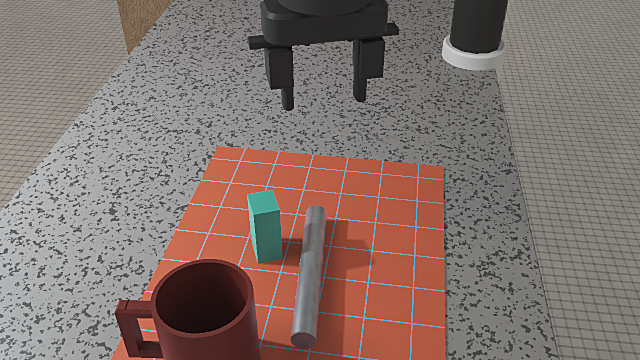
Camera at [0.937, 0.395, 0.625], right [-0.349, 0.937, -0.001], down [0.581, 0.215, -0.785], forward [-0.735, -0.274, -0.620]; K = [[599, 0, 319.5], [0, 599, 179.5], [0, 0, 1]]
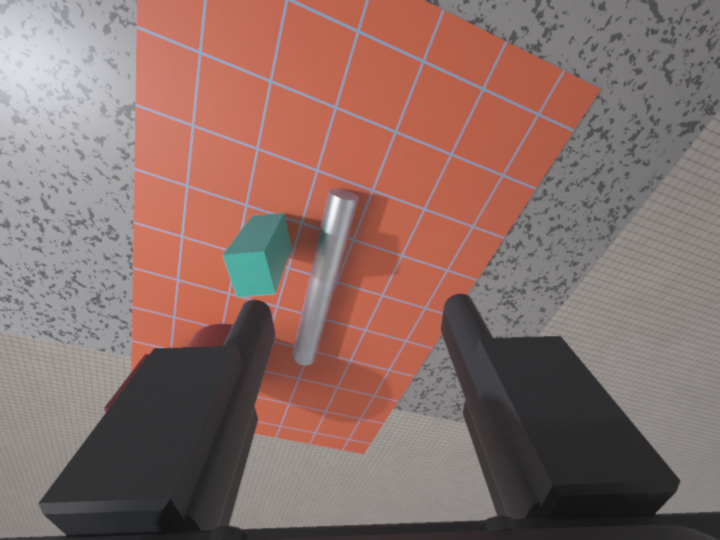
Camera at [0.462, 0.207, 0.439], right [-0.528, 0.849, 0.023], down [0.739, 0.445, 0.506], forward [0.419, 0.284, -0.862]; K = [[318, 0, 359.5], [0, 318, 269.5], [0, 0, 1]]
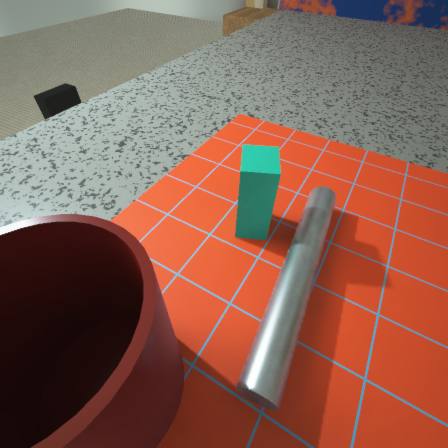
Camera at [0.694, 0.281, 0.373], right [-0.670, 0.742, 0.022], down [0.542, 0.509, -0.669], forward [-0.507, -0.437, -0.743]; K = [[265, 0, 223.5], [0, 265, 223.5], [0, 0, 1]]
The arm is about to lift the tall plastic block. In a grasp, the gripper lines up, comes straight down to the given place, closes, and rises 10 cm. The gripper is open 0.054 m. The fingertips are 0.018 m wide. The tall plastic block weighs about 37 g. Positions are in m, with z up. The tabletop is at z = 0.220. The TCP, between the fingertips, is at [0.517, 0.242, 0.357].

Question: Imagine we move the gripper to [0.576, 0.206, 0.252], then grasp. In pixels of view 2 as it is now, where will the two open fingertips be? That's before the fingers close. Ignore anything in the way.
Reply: [219, 255] and [302, 252]

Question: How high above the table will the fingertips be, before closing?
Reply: 0.032 m

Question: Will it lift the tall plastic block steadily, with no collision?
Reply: Yes.

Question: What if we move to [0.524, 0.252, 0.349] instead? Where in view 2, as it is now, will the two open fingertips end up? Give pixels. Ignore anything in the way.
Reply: [297, 327] and [445, 322]

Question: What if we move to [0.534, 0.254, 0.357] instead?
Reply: [285, 363] and [437, 359]
